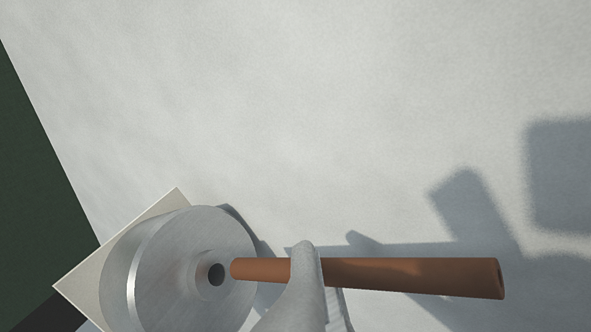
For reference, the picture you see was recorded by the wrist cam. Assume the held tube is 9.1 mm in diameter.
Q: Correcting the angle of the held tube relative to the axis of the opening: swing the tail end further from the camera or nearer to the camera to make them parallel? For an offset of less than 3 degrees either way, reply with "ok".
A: ok
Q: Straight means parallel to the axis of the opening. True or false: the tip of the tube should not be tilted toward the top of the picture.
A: True
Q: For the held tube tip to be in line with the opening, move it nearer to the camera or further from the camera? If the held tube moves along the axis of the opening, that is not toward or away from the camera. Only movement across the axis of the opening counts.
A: nearer
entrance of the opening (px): (217, 274)
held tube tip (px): (238, 268)
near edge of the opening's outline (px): (207, 274)
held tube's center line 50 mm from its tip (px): (337, 272)
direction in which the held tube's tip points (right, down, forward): [-0.75, 0.19, 0.63]
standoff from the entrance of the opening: 9.3 mm
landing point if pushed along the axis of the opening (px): (225, 268)
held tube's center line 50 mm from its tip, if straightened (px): (335, 264)
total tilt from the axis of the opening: 3 degrees
